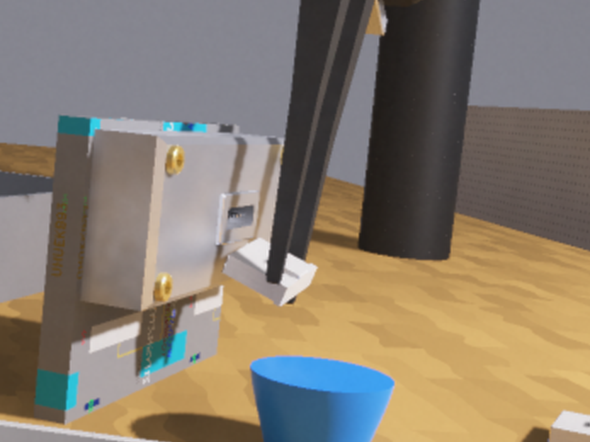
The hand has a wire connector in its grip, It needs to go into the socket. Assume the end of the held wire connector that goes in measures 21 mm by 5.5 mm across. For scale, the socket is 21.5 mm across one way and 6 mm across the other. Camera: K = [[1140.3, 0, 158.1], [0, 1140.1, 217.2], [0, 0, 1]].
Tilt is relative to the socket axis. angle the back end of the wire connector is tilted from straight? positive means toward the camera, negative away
-3°

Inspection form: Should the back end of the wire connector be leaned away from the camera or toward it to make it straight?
The back end should be leaned 3° toward the camera.

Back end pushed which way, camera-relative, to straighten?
Toward the camera.

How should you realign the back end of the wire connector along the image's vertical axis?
Tilt it up

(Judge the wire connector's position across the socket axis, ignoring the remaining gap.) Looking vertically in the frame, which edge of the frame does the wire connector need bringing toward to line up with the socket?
The top edge

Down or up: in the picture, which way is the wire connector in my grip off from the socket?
down
